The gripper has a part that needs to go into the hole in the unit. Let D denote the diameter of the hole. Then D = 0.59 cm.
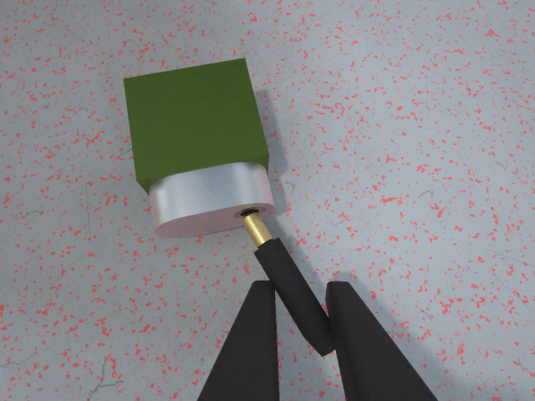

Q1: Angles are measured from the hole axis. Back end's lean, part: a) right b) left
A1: a
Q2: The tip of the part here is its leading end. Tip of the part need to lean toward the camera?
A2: No
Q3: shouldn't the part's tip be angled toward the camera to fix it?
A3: no
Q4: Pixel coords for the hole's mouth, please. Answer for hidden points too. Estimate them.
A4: (249, 212)
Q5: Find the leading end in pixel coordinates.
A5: (248, 215)
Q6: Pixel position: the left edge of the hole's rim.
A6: (240, 214)
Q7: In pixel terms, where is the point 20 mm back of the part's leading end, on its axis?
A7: (282, 271)
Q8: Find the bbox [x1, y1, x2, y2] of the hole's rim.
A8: [240, 209, 259, 215]
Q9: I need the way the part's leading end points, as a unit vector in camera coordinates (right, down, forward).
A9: [-0.52, -0.83, 0.23]
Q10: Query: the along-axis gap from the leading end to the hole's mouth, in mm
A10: 0.8
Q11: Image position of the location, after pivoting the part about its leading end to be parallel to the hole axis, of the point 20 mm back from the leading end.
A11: (262, 279)
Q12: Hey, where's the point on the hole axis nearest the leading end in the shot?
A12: (250, 215)
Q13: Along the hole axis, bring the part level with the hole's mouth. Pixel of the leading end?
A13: (247, 212)
